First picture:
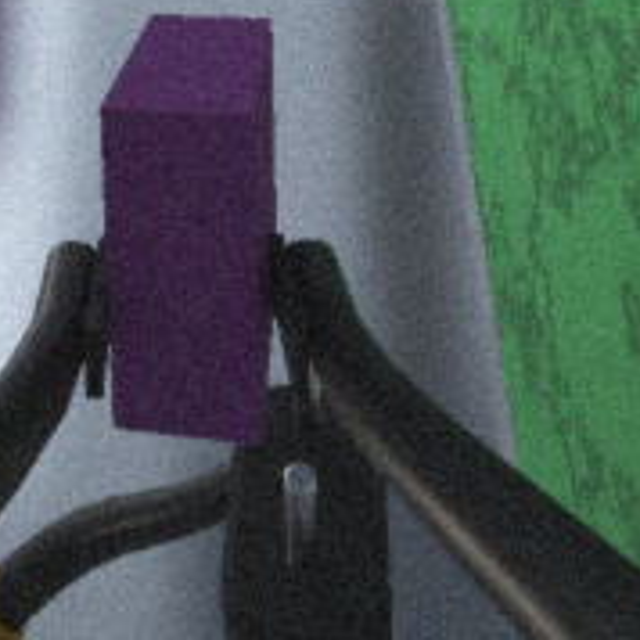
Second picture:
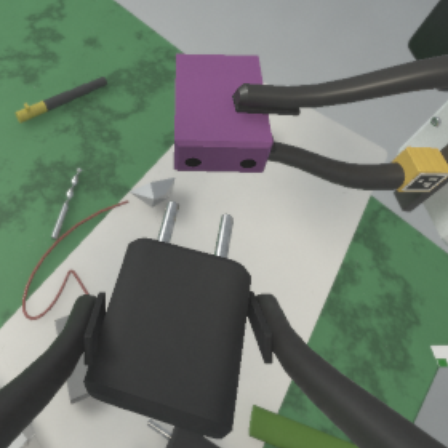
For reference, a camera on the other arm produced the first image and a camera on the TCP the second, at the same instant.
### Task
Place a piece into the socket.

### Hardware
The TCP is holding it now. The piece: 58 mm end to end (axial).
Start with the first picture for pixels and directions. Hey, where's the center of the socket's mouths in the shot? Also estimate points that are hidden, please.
(218, 356)

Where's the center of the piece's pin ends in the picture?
(302, 409)

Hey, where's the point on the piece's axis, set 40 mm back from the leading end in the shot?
(310, 597)

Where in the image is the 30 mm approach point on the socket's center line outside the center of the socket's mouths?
(224, 554)

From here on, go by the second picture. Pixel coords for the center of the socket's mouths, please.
(220, 163)

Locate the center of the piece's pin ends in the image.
(200, 209)

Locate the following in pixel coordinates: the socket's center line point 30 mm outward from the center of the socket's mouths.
(226, 249)

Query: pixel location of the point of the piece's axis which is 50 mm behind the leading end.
(162, 378)

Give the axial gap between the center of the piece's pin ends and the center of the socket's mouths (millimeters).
12.0 mm

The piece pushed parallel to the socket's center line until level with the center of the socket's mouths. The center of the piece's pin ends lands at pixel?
(199, 179)

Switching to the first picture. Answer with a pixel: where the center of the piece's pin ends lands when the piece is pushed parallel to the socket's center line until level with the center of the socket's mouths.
(300, 331)

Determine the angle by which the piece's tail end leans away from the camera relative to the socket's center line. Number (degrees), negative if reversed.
13.1

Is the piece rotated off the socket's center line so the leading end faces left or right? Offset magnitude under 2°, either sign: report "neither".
neither

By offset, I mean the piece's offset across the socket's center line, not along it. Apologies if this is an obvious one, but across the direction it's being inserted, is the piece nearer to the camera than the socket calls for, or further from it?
further

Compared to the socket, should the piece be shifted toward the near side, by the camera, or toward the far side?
Toward the near side, 5.4 mm.
